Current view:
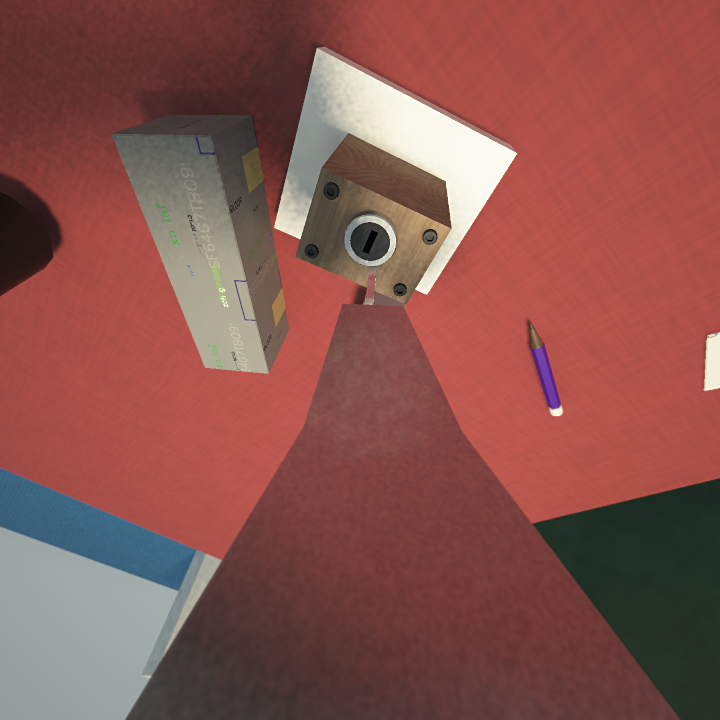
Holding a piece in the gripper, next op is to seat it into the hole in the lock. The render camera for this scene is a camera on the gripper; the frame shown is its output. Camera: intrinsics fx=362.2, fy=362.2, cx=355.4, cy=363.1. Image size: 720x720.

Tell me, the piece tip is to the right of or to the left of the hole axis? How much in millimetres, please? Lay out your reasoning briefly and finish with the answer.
Tip at [373, 269], hole at [370, 242]
Gap along the axis ≈ 22.7 mm
Pushed straight in, it lands at [380, 239]
Its miss has a component of 9.4 px to the right
Scale that way ≈ 2.79 px/mm
Offset = 9.4 / 2.79 = 3.4 mm
=> 3.4 mm right
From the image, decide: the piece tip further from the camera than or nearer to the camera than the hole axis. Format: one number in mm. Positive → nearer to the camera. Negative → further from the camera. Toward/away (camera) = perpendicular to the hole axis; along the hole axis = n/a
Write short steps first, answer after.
Tip at [373, 269], hole at [370, 242]
Gap along the axis ≈ 22.7 mm
Pushed straight in, it lands at [380, 239]
Its miss has a component of 5.3 px nearer to the camera
Scale that way ≈ 2.69 px/mm
Offset = 5.3 / 2.69 = 2.0 mm
=> 2.0
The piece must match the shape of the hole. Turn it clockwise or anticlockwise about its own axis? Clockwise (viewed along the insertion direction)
clockwise
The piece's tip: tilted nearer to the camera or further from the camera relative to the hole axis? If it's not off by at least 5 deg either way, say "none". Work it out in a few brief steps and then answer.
If it were straight, the piece would be seen about 28° from end-on
It's seen about 30° from end-on
Its tail end leans 30 - 28 = 2° further from the camera, so its tip points nearer to the camera
=> none
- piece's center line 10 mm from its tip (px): [371, 287]
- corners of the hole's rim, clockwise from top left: [371, 229], [378, 232], [368, 254], [362, 251]
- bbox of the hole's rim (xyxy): [362, 229, 378, 254]
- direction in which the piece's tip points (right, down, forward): [0.10, -0.69, 0.72]
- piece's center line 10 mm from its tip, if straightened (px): [369, 286]
